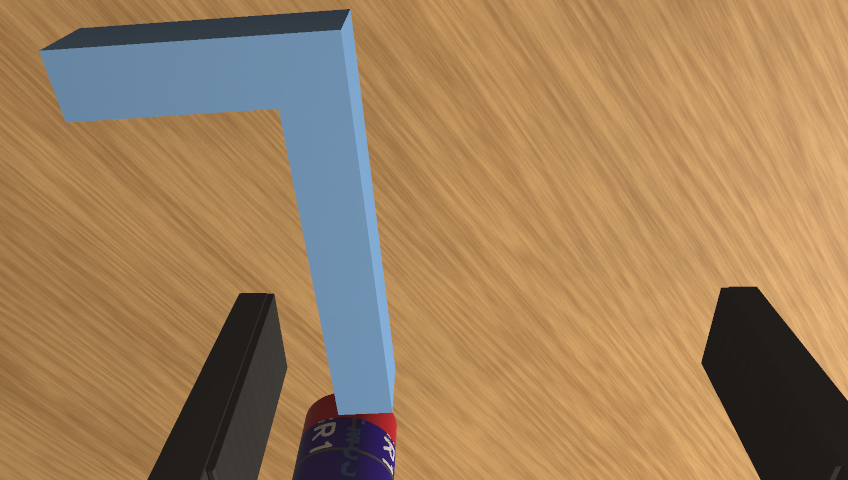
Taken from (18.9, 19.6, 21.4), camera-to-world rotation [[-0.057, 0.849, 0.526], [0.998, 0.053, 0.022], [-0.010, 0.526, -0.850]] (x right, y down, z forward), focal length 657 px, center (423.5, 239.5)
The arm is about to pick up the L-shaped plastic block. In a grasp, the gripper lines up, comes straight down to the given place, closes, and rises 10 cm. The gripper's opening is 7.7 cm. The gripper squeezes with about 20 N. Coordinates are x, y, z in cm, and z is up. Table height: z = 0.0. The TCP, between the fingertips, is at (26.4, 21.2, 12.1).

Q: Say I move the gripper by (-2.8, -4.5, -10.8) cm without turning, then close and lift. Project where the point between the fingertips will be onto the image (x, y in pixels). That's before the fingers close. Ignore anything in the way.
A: (323, 13)

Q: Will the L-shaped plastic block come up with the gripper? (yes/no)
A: no

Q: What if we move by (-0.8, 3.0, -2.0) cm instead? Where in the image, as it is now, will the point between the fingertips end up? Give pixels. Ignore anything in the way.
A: (639, 241)

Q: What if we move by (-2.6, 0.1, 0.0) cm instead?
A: (517, 202)

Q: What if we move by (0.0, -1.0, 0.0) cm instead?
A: (438, 325)

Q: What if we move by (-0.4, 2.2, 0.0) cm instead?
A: (622, 318)
